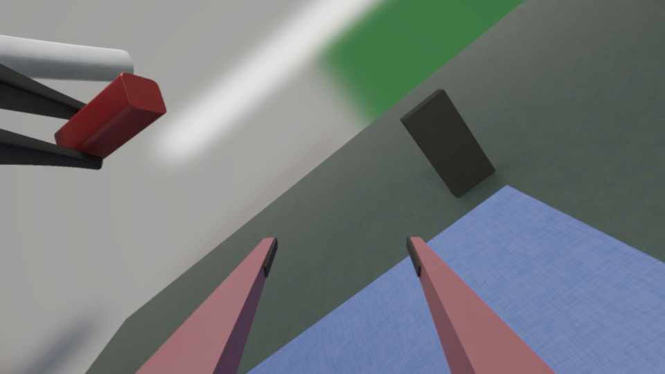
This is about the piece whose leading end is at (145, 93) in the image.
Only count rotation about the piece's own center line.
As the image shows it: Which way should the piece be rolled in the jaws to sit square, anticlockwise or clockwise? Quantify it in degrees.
27° clockwise

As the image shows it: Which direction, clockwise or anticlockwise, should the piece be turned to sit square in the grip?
Clockwise
